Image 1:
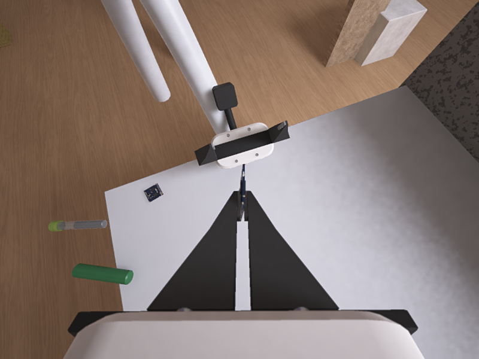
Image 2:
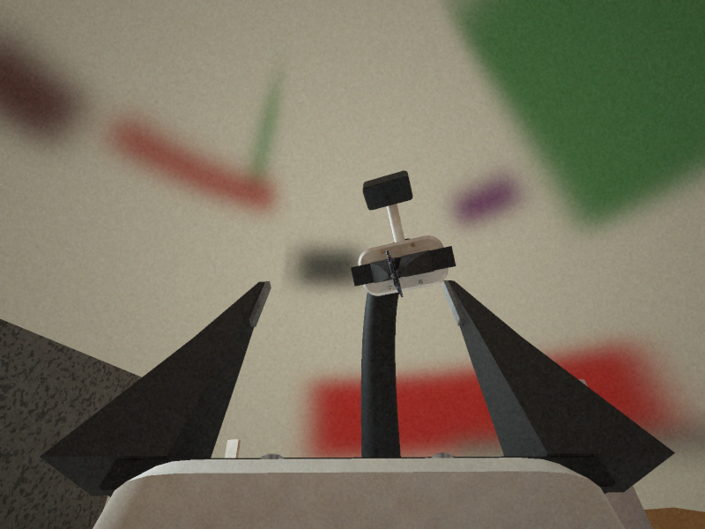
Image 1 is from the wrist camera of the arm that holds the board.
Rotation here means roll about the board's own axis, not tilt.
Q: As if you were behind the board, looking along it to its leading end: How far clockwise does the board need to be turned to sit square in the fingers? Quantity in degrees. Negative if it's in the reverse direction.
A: -4
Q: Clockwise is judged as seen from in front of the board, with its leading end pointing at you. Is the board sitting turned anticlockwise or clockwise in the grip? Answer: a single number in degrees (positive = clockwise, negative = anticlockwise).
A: -4
